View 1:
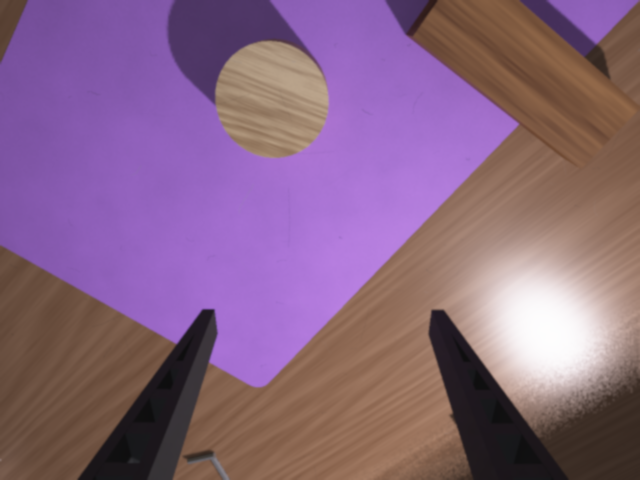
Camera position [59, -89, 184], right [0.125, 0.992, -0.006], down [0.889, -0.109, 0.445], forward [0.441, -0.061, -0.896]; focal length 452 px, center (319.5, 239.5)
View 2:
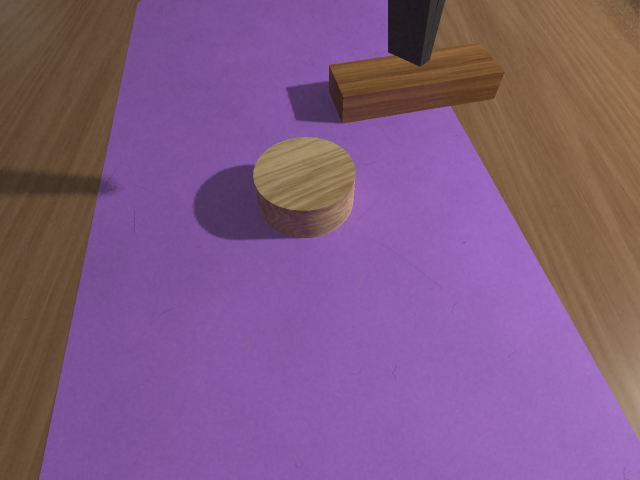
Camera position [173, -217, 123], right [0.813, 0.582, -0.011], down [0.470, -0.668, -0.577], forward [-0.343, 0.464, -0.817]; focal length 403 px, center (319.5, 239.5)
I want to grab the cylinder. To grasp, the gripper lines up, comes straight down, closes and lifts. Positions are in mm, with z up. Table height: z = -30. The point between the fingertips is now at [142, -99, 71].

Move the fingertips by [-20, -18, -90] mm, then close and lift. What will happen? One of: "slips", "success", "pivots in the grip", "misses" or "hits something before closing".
misses

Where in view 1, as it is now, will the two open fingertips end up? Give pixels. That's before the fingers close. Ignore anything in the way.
[209, 173] and [348, 172]

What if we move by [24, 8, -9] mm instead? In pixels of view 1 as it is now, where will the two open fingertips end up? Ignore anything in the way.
[260, 360] and [449, 360]

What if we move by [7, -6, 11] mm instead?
[195, 364] and [418, 365]

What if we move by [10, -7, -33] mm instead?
[221, 291] and [392, 292]

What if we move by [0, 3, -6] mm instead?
[229, 309] and [435, 309]
